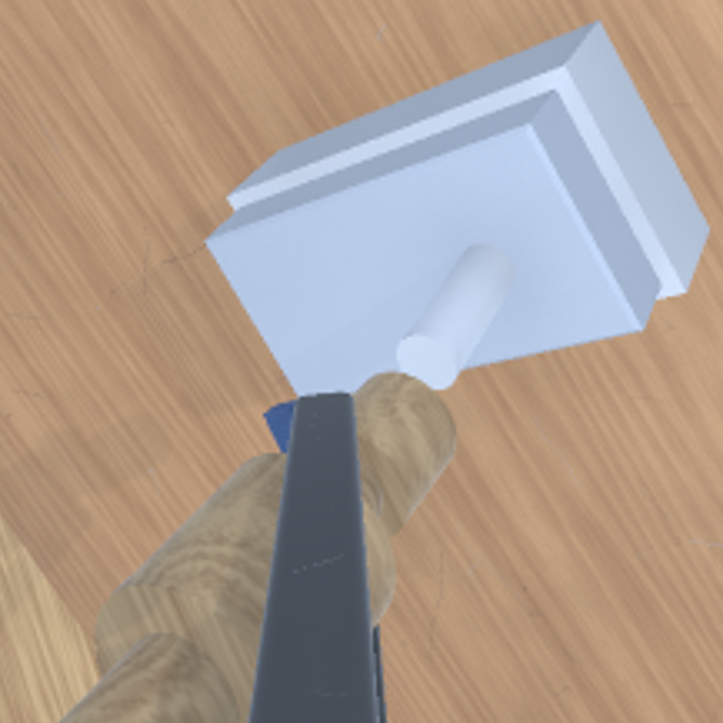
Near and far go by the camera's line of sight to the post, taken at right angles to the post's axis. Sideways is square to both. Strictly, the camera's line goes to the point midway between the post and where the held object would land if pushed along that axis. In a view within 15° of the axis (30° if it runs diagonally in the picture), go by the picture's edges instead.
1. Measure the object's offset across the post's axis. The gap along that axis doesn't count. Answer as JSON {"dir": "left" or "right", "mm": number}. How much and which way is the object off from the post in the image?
{"dir": "right", "mm": 2}
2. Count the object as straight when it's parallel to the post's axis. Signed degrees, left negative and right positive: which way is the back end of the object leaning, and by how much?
-5°
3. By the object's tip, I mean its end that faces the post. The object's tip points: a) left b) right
b
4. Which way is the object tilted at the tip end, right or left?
Right
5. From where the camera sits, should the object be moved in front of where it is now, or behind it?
behind
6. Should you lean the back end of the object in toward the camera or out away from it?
away
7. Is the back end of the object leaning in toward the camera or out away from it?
toward
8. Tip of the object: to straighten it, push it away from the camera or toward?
Toward
